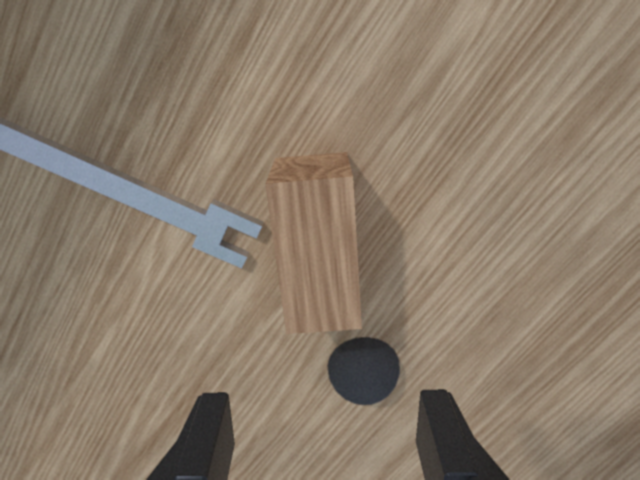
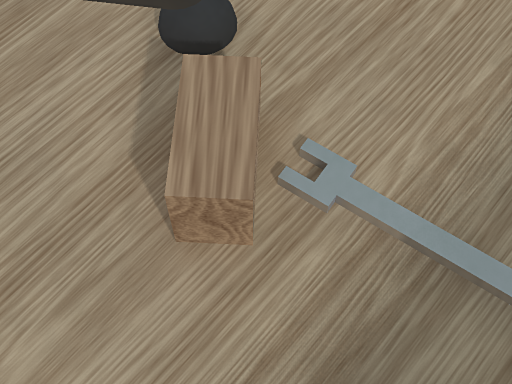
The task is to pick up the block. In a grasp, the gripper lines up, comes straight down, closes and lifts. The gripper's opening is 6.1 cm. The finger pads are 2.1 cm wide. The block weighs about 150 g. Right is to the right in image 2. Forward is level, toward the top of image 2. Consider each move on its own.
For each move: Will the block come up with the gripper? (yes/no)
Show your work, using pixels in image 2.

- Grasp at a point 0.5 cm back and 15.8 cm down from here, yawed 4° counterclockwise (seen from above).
Open fingertips: (163, 166) and (264, 170)
Their height above the table: 1.4 cm
Way in: clear.
The fingers overlap it by 4.4 cm from their tips.
Width at the pads: 4.5 cm
Once gripped, the pads press on it head-on.
Weight: about 150 g
Center of mass: (218, 150), 0.4 cm horizontally from the middle of where it's gripped
The pads can hold that.
Answer: yes

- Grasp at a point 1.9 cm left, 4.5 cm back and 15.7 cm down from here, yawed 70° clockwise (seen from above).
Open fingertips: (169, 182) and (187, 276)
Their height above the table: 1.5 cm
Way in: a finger hits the block at (181, 138).
Answer: no
